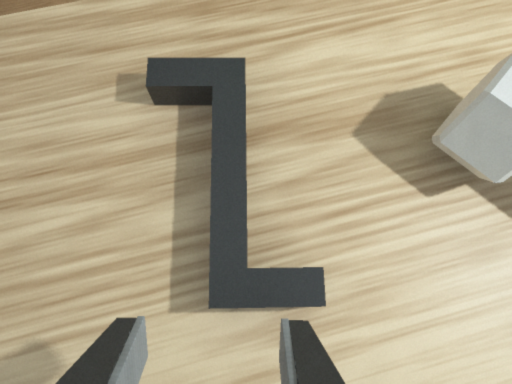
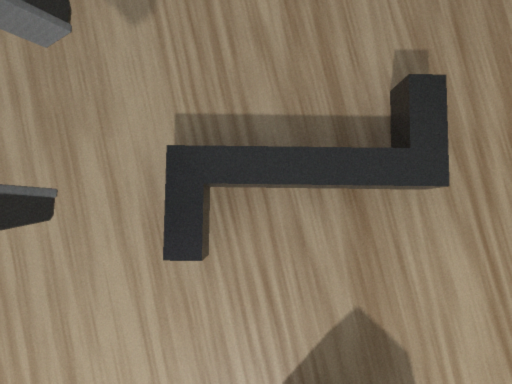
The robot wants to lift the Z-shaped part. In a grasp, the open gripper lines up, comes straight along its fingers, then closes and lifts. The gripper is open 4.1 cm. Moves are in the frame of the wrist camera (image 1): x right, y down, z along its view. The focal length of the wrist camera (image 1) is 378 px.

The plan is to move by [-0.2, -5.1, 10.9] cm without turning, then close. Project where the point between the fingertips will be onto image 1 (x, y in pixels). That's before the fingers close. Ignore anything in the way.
[229, 181]

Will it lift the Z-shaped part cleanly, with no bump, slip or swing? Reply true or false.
true
